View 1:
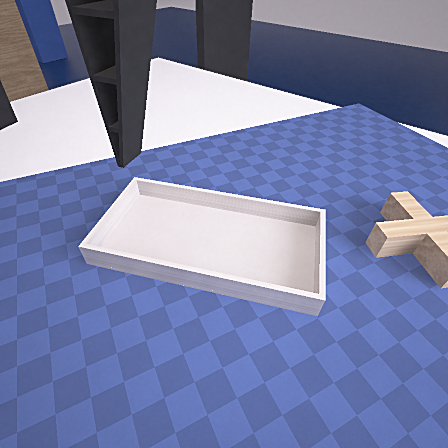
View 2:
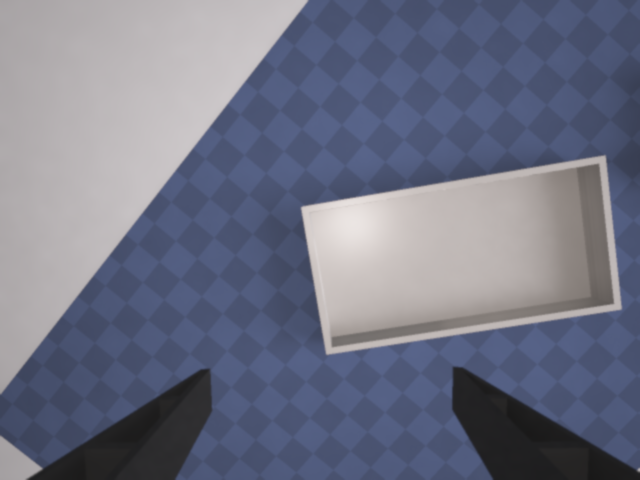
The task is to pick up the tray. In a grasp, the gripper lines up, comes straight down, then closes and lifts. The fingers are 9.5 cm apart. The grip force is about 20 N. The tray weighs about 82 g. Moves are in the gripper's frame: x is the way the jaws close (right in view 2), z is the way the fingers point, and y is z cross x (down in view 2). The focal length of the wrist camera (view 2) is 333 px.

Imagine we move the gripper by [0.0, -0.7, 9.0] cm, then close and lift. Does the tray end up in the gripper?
Yes.

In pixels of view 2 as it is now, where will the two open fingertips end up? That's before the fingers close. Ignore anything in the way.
[257, 308] and [401, 306]

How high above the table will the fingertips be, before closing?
1.0 cm
